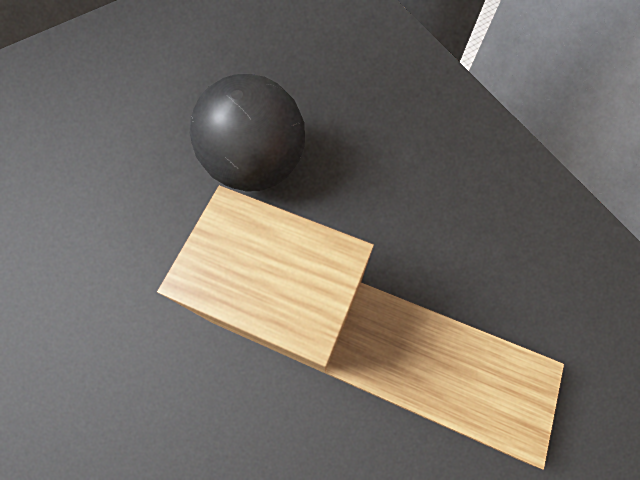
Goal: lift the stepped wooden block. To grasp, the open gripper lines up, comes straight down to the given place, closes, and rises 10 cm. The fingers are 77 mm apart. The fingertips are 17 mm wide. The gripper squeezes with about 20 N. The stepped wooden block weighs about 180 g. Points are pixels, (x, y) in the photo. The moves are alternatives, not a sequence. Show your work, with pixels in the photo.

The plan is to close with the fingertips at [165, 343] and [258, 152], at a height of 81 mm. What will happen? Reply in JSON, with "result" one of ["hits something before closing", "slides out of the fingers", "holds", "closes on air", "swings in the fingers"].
Way in: clear.
Between the pads: nothing. They close 9 mm short of it.
Answer: {"result": "closes on air"}

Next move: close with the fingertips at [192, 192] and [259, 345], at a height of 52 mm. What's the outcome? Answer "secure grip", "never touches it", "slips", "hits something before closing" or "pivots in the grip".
Way in: a finger hits the stepped wooden block at [257, 336].
Answer: hits something before closing

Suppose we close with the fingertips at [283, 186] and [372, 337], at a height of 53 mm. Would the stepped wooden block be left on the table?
Way in: clear.
The fingers overlap it by 19 mm from their tips.
They meet a corner or a slope.
That's too steep for friction to hold.
Answer: Yes
